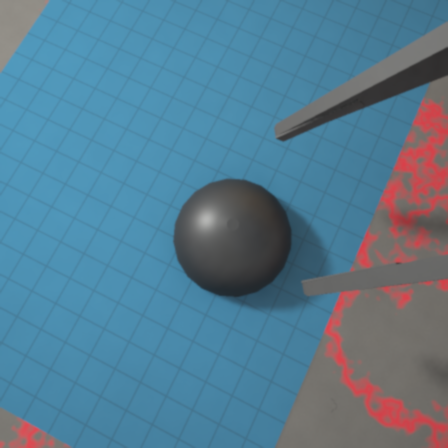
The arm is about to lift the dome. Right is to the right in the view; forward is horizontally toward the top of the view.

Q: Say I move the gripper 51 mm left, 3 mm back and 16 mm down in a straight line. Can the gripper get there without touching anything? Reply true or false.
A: true
